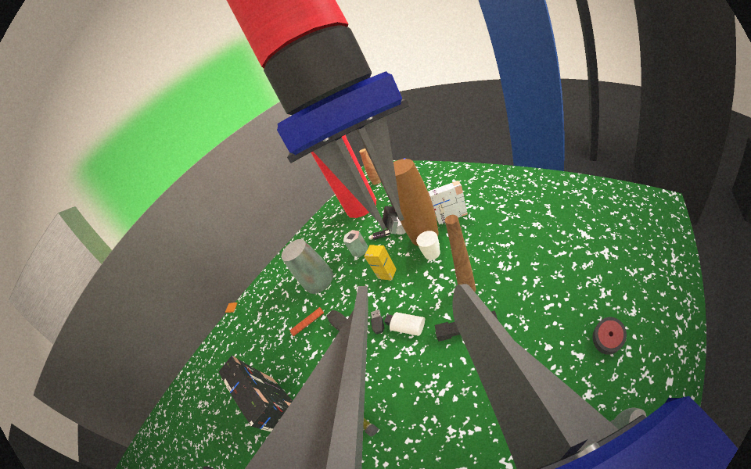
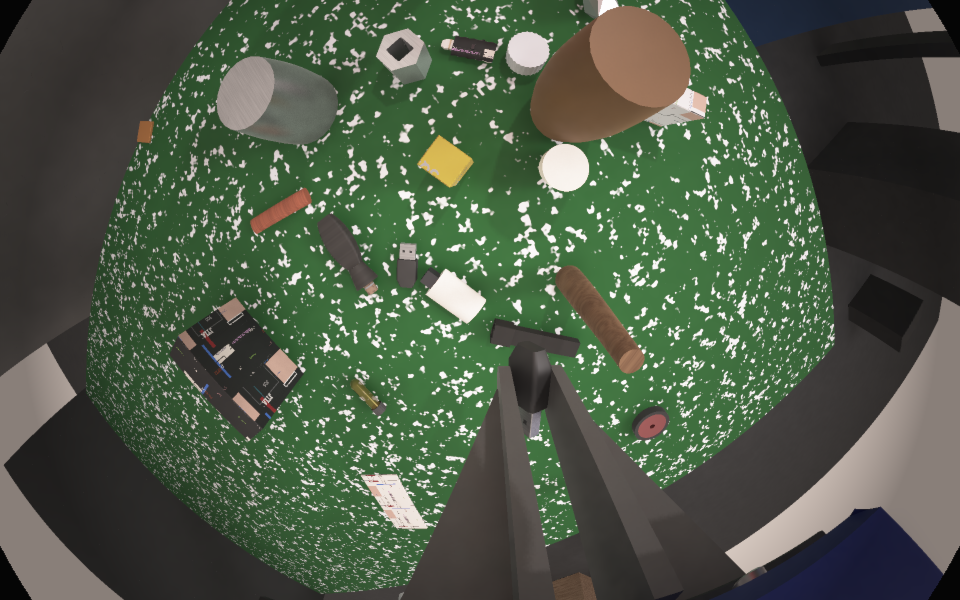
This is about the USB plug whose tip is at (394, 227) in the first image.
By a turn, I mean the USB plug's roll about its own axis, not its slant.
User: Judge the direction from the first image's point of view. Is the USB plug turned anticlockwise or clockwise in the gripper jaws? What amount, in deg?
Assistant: clockwise, 32°

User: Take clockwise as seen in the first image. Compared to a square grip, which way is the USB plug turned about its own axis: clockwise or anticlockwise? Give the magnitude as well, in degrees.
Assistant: clockwise, 32°

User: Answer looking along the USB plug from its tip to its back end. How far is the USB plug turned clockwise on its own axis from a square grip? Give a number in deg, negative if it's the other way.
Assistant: 32

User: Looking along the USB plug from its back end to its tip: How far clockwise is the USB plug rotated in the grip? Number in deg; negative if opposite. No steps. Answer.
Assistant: -32

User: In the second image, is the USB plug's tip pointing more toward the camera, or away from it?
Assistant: away
